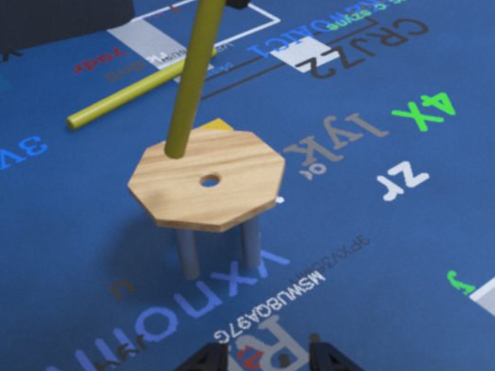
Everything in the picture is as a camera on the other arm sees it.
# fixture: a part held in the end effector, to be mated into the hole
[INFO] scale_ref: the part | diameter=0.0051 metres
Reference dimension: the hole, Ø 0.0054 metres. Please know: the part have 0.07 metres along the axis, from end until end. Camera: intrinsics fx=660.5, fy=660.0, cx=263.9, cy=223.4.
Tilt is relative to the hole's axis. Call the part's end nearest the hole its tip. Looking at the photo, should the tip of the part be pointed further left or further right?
It should be pointed further right.
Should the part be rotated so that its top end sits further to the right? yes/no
no
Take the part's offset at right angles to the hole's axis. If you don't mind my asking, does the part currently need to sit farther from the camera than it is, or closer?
farther
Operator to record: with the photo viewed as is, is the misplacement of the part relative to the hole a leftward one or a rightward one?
Leftward
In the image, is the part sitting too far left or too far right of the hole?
Left
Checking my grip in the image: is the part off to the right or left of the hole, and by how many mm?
Left, 7.7 mm
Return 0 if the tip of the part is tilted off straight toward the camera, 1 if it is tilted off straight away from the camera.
1
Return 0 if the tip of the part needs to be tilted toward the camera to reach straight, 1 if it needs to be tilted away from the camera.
0
